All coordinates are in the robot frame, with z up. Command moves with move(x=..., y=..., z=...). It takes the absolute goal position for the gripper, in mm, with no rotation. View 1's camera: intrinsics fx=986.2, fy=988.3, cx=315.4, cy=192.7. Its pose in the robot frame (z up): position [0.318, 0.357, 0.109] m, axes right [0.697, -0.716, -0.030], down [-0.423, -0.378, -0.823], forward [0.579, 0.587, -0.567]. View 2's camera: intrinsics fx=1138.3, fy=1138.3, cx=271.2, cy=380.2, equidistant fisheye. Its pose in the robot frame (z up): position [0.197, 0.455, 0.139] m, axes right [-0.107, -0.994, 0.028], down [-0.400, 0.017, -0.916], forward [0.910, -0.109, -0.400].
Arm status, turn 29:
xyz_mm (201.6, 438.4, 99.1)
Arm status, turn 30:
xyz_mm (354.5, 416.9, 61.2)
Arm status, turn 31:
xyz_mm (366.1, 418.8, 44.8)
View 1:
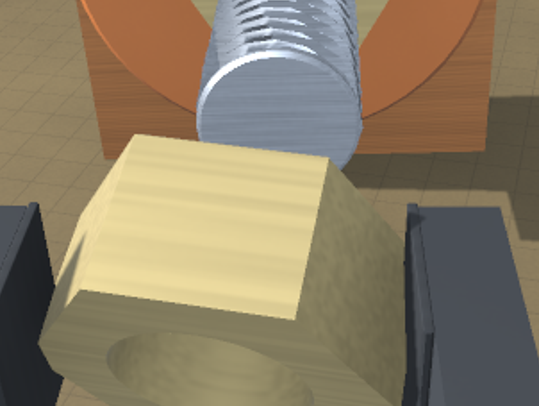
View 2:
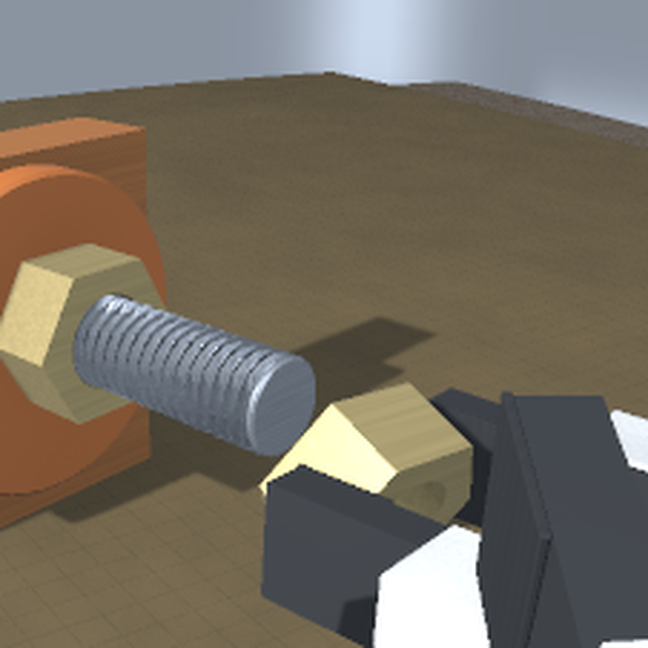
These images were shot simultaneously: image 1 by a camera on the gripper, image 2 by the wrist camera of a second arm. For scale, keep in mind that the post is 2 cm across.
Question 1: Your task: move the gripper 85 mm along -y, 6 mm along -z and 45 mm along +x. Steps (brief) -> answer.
Now at (366.1, 418.8, 44.8)
Move by (45.0, -85.0, -6.0)
x: 366.1 + 45.0 = 411.1
y: 418.8 - 85.0 = 333.8
z: 44.8 - 6.0 = 38.8
So: move(x=411.1, y=333.8, z=38.8)
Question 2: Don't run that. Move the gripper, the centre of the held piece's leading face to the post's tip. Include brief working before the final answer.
Now at (366.1, 418.8, 44.8)
Move by (12.7, 8.1, 4.4)
x: 366.1 + 12.7 = 378.8
y: 418.8 + 8.1 = 426.9
z: 44.8 + 4.4 = 49.2
So: move(x=378.8, y=426.9, z=49.2)
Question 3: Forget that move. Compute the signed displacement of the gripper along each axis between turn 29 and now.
(164.5, -19.6, -54.3)
